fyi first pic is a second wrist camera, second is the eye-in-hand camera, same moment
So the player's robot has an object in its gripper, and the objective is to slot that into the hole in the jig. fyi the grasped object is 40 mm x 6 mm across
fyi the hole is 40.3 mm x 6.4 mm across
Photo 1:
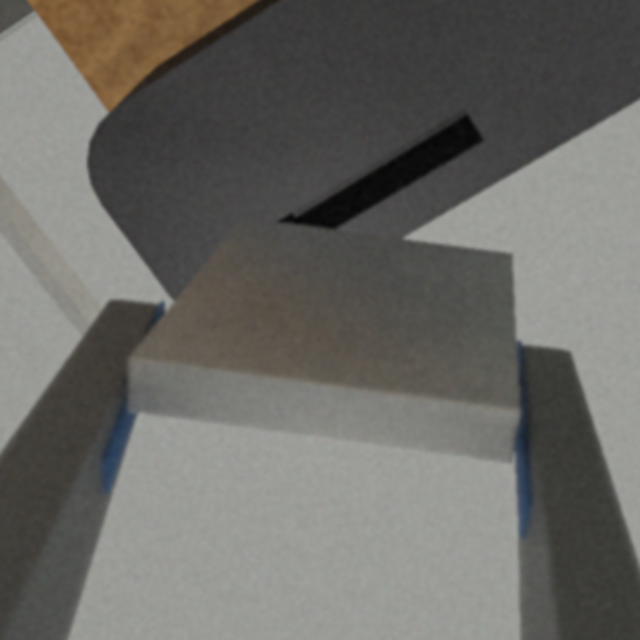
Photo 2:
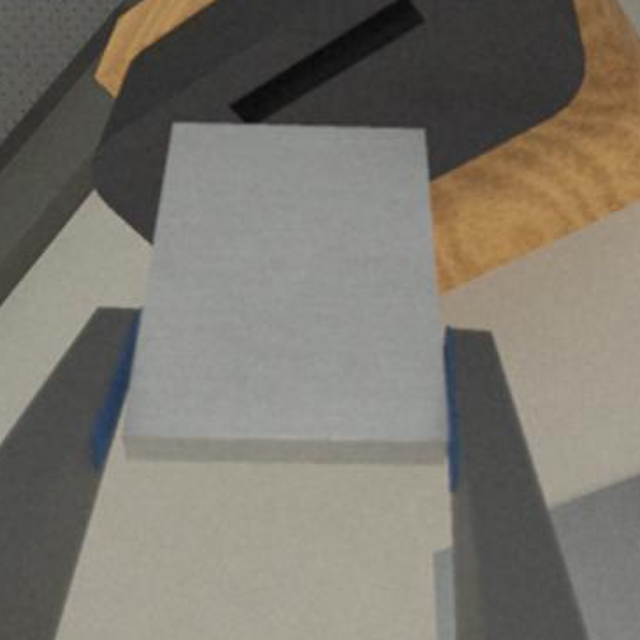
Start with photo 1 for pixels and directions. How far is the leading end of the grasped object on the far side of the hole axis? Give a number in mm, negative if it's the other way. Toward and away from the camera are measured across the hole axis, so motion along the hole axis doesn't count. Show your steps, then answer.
Photo 1: leading end at (375, 254), hole at (370, 186)
Photo 2: leading end at (299, 139), hole at (323, 64)
Let g be the gap along the axis, d the offset away from photo 1's camera, and s the offset to the right in photo 1
s ≈ 2.2 mm
In photo 1 it looks 9.7 mm out along the axis: 0.3 g + 0.95 d - 0.02 s = 9.7
In photo 2 it looks 12.3 mm out along the axis: 0.53 g - 0.85 d + 0.05 s = 12.3
Solving: g = 26.2 mm, d = 2.0 mm
Answer: 2.0

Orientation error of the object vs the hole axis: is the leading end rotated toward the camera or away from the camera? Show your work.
If it were straight, the object would be seen about 20° from end-on
It's seen about 17° from end-on
Its rear end leans 20 - 17 = 3° toward the camera, so its leading end points away from the camera
Answer: Away

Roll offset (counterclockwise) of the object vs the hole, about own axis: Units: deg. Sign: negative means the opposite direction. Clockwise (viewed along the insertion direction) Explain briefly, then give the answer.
Across its leading end, its midline runs from (241, 236) to (509, 272)
Matched to the hole, that would run from (263, 319) to (492, 186)
So it's rolled about 39° clockwise
Answer: -39

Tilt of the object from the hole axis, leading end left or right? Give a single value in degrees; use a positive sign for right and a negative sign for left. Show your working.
Leading end at (375, 254)
50 mm back along its center line: (332, 378)
If it were straight, that would be at (355, 412)
The difference has a component of 27.8 px left
At about 9.15 px/mm, that's 27.8 / 9.15 = 3.0 mm
Its rear end leans asin(3.0 / 50) = 3° that way, so its leading end points right
Answer: 3

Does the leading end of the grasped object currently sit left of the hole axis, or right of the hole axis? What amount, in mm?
Right, 2.2 mm

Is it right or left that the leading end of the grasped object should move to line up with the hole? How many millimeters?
Left, 2.2 mm

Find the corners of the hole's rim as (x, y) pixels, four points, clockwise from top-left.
(260, 231), (464, 108), (484, 140), (281, 261)

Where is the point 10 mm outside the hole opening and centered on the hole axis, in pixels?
(367, 205)

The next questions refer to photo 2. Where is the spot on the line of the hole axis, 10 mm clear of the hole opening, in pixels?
(319, 95)

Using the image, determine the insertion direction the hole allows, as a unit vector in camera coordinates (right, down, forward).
[0.04, -0.69, 0.72]

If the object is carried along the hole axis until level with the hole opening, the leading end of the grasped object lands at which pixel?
(311, 54)

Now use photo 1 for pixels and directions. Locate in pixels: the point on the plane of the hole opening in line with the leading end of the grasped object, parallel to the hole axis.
(382, 200)

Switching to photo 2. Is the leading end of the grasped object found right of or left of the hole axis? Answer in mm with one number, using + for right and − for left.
-2.3
